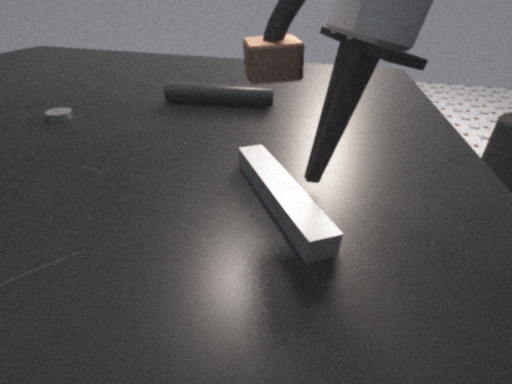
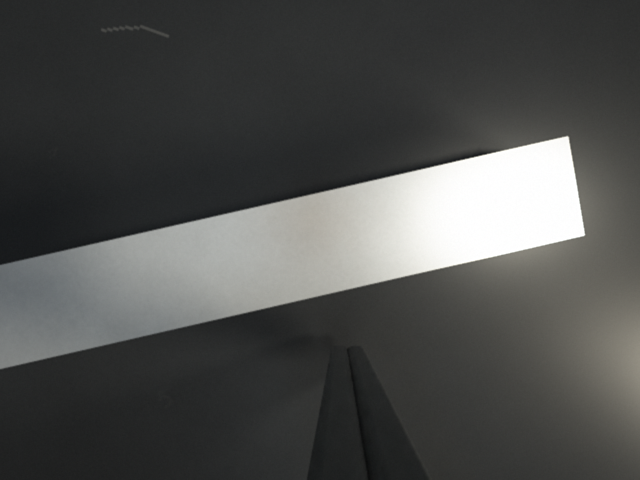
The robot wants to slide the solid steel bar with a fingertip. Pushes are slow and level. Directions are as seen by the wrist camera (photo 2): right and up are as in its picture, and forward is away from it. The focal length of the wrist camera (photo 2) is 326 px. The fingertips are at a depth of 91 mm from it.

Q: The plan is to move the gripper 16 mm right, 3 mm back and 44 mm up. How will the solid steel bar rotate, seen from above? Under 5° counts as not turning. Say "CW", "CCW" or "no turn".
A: CCW

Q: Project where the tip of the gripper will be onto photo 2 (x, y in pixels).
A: (406, 205)

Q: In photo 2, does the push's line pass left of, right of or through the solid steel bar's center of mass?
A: Right of it

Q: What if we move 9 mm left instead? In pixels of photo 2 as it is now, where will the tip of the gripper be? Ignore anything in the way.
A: (312, 362)

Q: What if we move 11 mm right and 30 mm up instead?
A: (385, 253)
